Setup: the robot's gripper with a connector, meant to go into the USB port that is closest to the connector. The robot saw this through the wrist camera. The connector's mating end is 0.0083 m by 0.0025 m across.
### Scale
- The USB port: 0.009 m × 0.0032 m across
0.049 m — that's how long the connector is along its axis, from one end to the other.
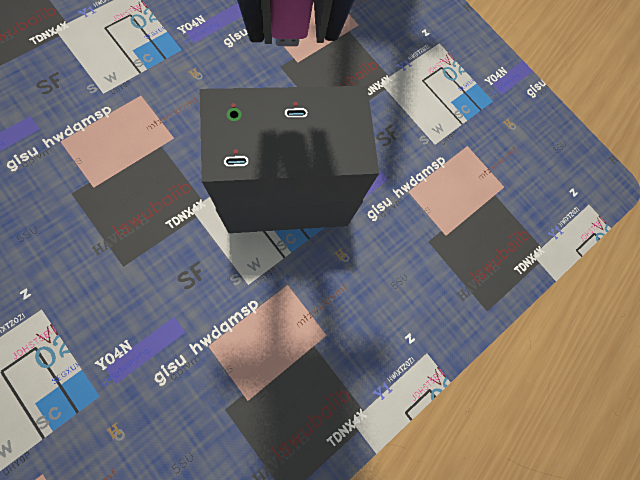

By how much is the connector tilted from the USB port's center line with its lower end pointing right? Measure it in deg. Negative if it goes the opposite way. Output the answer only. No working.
-3

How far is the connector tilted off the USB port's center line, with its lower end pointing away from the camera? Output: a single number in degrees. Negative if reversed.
6

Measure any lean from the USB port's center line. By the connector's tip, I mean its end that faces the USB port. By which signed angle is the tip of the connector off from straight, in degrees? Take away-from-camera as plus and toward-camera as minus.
+6°

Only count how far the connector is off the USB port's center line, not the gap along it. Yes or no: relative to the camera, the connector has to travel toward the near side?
Yes

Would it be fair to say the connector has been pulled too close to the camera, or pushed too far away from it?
pushed
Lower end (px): (287, 43)
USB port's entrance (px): (296, 112)
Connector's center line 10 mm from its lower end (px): (289, 23)
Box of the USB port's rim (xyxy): [286, 109, 306, 116]
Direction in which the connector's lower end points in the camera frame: [-0.14, 0.13, 0.98]
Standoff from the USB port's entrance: 38.7 mm
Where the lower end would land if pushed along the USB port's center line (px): (285, 106)
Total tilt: 6°
